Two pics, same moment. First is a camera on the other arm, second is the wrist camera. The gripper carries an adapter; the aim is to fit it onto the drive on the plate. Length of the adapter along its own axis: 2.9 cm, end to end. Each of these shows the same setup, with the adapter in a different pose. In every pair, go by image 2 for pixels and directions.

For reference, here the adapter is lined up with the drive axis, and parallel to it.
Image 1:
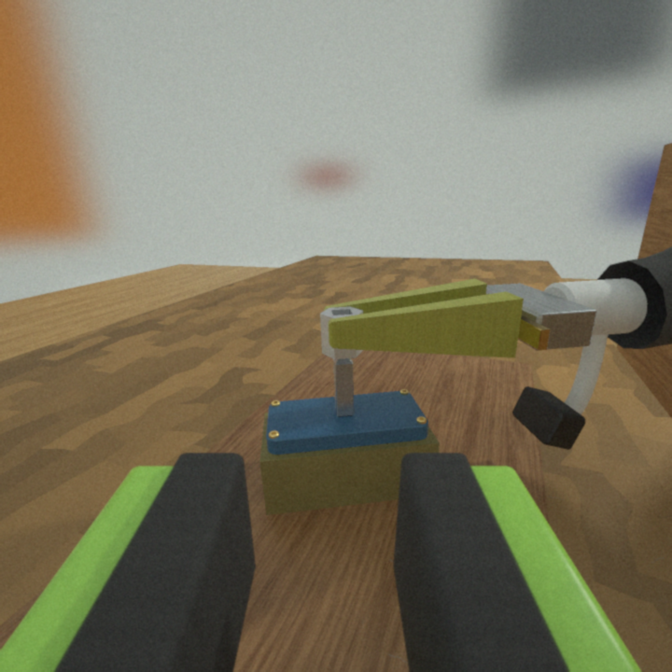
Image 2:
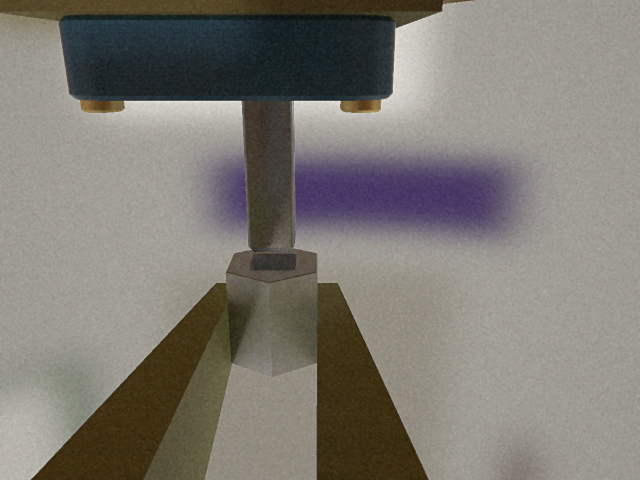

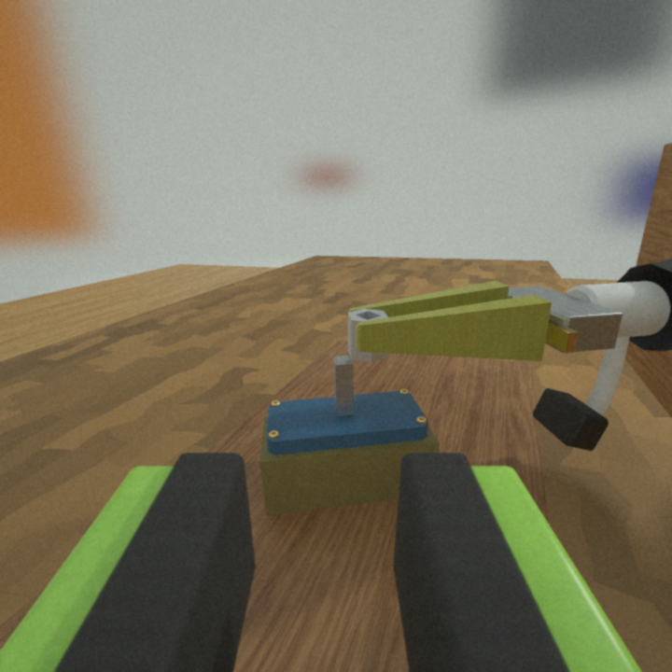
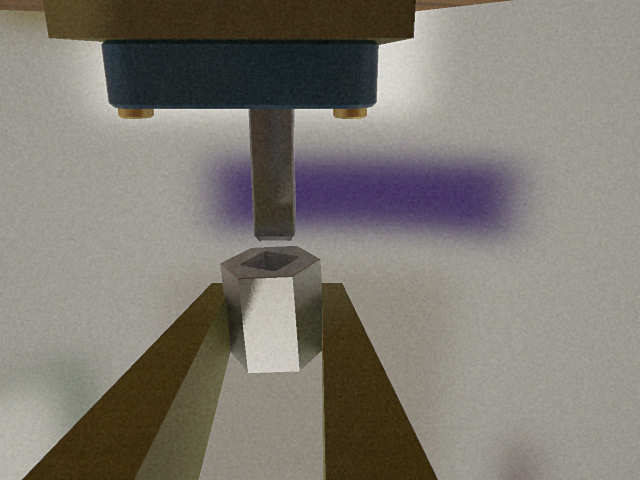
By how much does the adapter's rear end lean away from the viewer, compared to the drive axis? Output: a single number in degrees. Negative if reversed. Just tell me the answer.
-1
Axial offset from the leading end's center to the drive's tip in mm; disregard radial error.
2 mm
